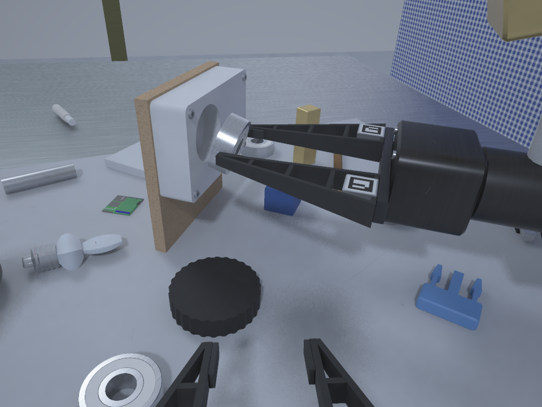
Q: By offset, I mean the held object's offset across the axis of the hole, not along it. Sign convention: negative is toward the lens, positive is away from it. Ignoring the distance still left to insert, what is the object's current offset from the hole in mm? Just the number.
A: -7
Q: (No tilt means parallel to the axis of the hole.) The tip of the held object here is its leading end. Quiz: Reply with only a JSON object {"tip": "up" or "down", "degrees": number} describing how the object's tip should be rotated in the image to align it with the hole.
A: {"tip": "down", "degrees": 16}
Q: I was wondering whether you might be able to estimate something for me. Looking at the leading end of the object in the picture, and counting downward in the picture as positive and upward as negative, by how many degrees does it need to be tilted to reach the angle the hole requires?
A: +16°
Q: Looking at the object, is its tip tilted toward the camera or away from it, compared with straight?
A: toward
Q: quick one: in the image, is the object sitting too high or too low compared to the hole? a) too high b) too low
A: b
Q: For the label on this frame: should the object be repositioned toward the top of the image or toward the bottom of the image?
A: Top
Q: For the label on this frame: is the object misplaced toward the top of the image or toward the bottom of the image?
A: Bottom
